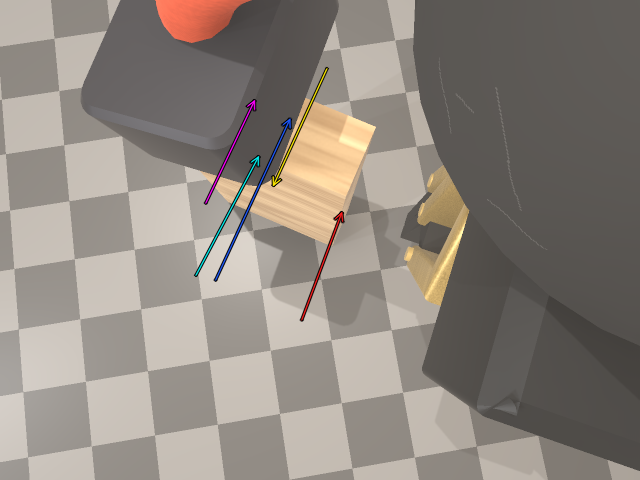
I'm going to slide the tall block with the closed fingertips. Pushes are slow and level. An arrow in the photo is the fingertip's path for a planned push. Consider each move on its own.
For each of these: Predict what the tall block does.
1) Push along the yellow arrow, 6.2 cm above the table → It starts to tip over.
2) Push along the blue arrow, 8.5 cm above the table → It starts to tip over.
